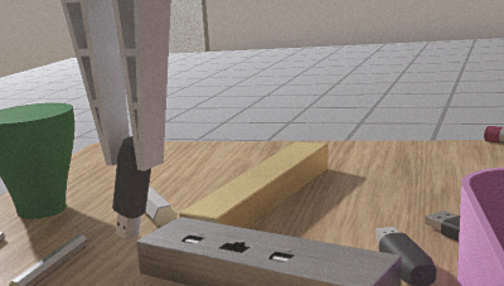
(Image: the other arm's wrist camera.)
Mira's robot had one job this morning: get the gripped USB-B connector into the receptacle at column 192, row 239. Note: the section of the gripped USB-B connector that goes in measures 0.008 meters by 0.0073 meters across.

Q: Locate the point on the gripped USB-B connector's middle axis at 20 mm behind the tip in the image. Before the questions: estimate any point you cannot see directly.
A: [130, 193]
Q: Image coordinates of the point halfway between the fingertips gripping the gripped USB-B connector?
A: [134, 164]
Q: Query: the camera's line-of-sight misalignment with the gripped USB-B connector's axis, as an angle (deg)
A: 58
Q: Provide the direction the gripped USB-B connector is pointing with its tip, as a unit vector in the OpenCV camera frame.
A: [-0.12, 0.86, 0.49]
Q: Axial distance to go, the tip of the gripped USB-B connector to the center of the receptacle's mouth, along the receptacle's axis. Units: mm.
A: 7.7 mm
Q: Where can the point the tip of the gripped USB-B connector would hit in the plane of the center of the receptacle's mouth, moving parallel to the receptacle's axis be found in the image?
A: [128, 251]
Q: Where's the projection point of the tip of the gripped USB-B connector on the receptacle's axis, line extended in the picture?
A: [190, 223]
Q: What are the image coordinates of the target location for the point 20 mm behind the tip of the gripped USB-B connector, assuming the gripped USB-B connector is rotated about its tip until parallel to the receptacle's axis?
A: [120, 189]
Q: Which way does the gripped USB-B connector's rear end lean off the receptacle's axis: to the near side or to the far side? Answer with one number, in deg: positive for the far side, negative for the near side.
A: -11
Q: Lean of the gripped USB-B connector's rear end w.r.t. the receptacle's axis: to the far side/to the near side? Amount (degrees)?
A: 11 degrees to the near side
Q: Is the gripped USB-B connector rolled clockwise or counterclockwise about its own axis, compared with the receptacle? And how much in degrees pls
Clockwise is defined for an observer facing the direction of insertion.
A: Hard to tell from this view: probably between 11 degrees clockwise and 21 degrees counterclockwise. A closer look or another angle would help.
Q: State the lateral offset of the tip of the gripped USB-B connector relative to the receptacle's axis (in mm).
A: 28.5
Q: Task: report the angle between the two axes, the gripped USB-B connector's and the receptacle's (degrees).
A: 17
